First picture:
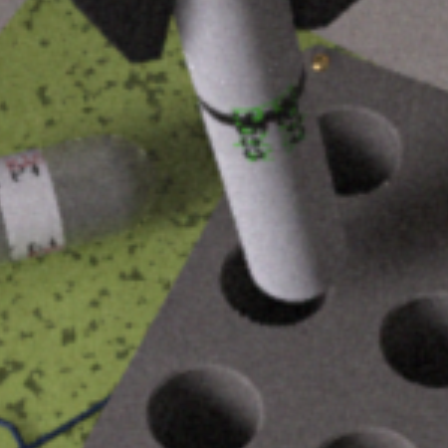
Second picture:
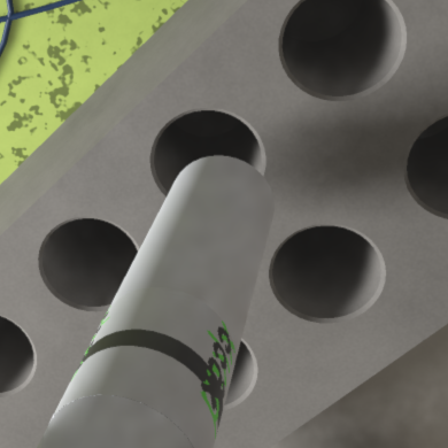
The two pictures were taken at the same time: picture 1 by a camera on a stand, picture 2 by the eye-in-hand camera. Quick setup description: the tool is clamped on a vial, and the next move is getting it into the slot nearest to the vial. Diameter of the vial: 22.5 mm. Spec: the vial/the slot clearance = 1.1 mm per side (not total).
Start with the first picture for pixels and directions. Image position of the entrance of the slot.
(277,278)

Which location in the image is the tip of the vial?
(298,258)

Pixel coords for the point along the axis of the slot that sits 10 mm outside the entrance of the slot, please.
(277,253)

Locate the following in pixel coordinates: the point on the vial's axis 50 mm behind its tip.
(266,137)

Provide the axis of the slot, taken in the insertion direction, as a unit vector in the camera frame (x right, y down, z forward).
[-0.03, 0.41, 0.91]

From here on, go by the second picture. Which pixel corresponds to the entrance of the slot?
(207,161)

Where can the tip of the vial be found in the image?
(222,201)

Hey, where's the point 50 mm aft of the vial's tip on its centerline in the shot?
(176,319)

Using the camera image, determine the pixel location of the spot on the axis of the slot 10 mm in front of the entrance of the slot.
(207,177)

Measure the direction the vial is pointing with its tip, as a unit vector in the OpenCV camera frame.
[0.36, -0.35, 0.86]

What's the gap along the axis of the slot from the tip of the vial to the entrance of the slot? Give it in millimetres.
12.4 mm

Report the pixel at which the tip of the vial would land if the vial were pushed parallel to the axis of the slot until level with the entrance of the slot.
(221,180)

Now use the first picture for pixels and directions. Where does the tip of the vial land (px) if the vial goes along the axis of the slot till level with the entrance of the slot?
(298,289)

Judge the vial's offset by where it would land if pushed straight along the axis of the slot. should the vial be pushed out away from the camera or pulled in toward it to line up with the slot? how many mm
pushed out away from the camera, 2.9 mm

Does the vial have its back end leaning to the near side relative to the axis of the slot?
Yes

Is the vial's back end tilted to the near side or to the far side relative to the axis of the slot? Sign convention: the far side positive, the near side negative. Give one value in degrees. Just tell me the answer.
-5

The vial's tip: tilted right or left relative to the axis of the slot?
Right

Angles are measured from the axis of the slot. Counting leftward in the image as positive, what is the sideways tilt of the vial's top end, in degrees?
9°
